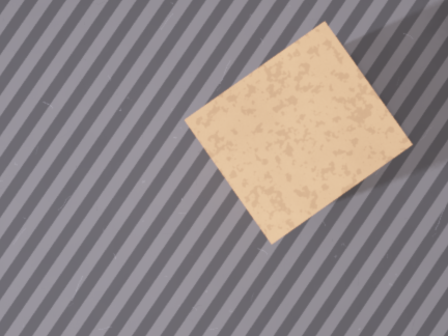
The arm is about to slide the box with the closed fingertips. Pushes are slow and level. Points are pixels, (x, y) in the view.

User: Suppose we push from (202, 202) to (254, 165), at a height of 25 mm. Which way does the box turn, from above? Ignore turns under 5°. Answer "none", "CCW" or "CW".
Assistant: none
